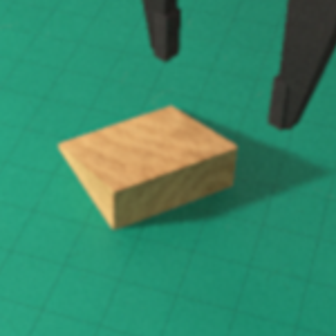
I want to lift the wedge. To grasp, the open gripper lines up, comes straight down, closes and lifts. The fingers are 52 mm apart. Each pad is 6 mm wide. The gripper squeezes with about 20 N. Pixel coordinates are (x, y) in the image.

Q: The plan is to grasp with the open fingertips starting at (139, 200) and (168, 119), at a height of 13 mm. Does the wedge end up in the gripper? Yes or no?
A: No
